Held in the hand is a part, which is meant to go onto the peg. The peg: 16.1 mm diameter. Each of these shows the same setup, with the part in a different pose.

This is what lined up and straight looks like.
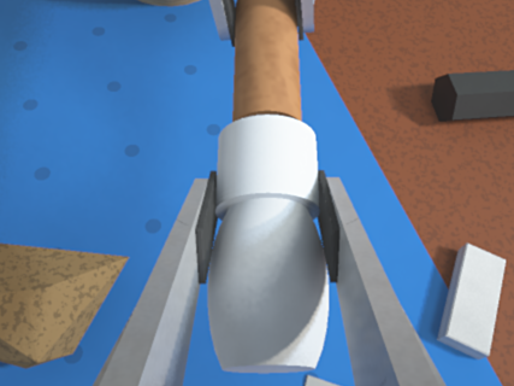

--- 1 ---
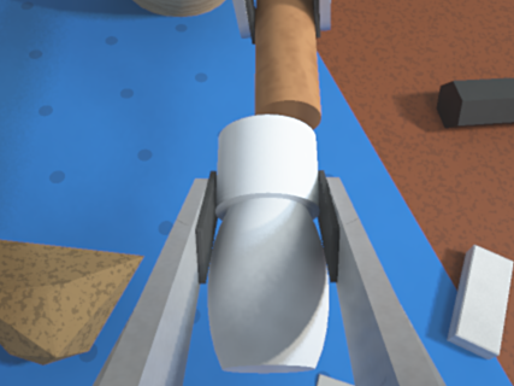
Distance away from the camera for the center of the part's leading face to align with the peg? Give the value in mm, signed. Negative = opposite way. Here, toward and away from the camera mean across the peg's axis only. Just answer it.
3.4
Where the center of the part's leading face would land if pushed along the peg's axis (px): [266, 112]

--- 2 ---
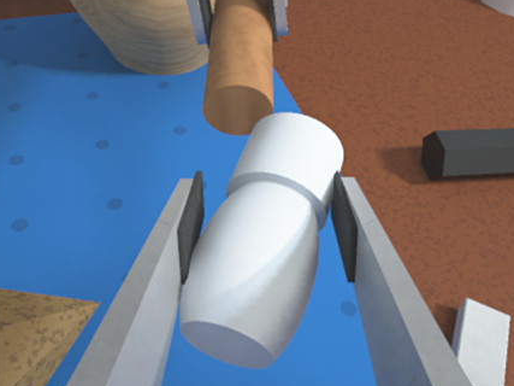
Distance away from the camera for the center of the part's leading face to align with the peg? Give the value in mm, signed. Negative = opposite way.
-7.2
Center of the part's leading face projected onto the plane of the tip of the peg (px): [295, 132]

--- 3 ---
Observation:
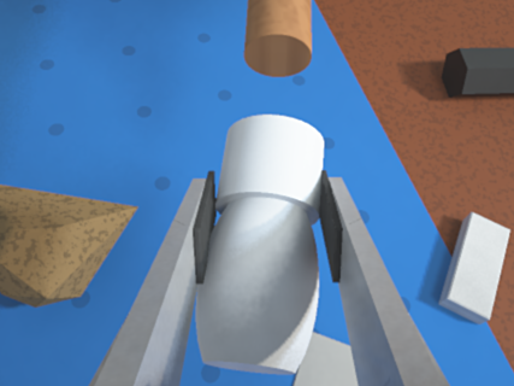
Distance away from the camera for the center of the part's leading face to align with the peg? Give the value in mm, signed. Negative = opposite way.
-5.4
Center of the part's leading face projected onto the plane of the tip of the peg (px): [277, 71]

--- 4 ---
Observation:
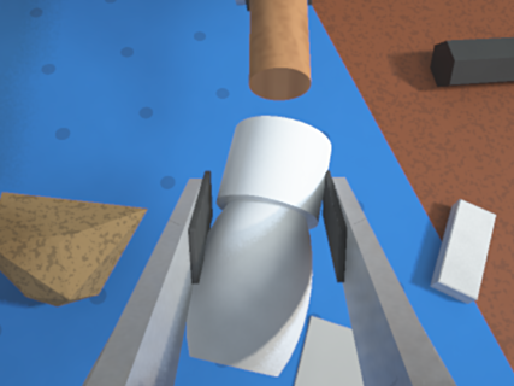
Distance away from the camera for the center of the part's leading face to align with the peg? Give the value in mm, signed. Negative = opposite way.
8.7
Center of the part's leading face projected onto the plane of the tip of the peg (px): [281, 65]

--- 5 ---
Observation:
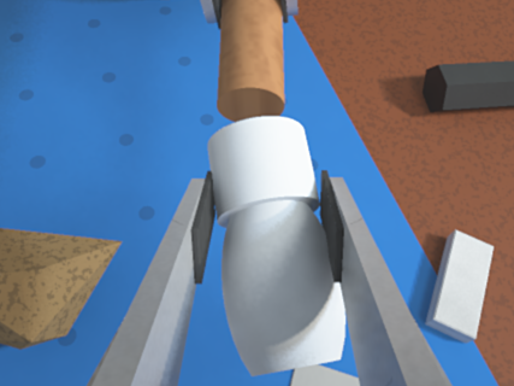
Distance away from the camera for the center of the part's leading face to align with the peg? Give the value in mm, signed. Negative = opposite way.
1.6
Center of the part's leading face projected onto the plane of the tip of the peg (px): [256, 103]

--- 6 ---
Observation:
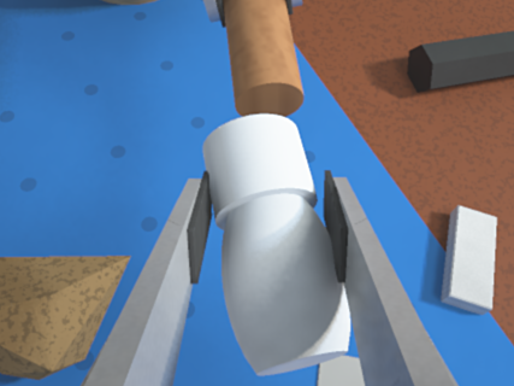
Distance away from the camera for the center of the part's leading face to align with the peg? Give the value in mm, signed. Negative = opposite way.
-2.3
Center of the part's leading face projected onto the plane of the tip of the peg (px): [246, 111]

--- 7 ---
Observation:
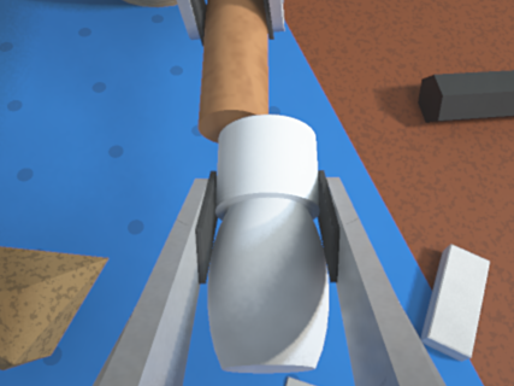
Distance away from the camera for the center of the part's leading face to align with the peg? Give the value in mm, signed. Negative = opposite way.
-0.4
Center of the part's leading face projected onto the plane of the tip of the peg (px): [267, 130]
